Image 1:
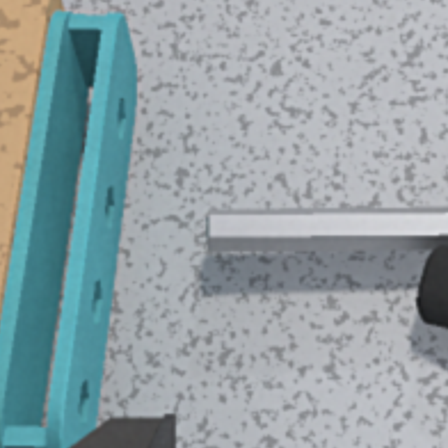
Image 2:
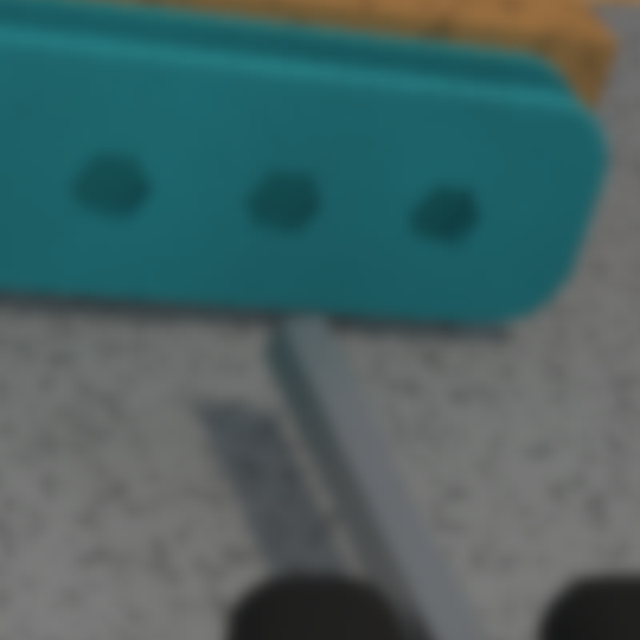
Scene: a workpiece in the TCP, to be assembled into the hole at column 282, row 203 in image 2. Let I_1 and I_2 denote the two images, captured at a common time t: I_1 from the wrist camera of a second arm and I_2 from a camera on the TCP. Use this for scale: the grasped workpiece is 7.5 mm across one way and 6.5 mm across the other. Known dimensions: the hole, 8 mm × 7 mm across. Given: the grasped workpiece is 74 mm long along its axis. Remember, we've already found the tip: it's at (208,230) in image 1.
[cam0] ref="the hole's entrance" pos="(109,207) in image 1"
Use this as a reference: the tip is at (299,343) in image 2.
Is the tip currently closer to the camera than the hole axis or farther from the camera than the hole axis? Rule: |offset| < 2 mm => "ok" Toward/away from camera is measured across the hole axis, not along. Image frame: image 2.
farther
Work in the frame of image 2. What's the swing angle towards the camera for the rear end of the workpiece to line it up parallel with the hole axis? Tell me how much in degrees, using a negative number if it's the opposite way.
3
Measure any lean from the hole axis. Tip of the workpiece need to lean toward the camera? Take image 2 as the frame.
No
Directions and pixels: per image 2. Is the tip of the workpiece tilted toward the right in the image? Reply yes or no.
no
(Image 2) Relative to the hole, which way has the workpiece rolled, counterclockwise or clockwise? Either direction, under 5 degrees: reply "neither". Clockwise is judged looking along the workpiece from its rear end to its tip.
counterclockwise
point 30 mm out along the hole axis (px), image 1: (288,212)
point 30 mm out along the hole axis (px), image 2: (360,372)
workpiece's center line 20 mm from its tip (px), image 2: (363,474)
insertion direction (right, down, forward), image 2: [-0.24, -0.63, 0.74]
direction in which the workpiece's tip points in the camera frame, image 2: [-0.29, -0.65, 0.71]
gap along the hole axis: 16 mm
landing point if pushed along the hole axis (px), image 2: (262,256)
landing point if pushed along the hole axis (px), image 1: (114,227)
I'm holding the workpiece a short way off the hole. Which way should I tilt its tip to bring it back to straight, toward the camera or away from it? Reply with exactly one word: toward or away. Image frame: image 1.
away
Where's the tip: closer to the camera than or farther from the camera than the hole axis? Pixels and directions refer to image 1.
farther
